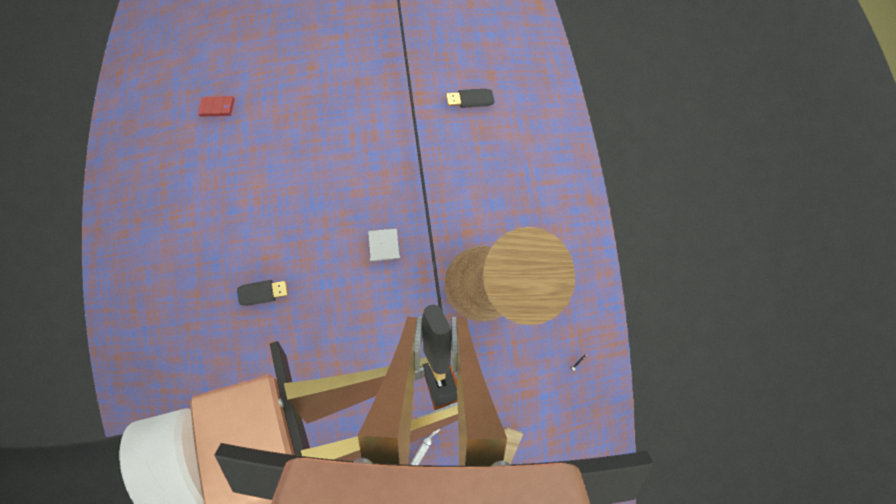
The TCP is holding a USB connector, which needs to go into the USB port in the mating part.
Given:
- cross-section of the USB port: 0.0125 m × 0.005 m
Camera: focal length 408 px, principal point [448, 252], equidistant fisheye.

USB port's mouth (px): [439, 377]
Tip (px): [436, 370]
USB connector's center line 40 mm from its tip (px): [436, 325]
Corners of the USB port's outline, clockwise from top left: [431, 368], [440, 365], [447, 385], [437, 388]
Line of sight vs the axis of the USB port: 25°
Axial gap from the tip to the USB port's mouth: 14.4 mm
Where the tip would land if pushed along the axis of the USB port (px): [440, 381]
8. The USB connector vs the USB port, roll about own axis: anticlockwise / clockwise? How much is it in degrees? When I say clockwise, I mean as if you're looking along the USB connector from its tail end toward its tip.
Anticlockwise, 8°
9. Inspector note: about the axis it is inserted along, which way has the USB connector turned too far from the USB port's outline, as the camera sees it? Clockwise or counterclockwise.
counterclockwise
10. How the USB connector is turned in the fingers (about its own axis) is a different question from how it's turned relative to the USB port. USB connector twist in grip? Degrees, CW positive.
-24°
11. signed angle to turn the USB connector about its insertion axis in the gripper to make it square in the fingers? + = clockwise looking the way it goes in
+24°
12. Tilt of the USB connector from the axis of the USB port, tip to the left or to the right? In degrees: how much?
Left, 9°
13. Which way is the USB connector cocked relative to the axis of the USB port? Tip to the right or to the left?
Left
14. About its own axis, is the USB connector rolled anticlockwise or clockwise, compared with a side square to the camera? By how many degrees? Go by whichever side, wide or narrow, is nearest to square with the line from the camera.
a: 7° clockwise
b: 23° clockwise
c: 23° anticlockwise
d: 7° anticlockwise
c
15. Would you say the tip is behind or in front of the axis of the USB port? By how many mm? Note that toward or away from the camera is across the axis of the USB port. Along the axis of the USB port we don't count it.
In front, 2.7 mm
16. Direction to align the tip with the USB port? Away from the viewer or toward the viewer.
Away
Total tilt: 9°
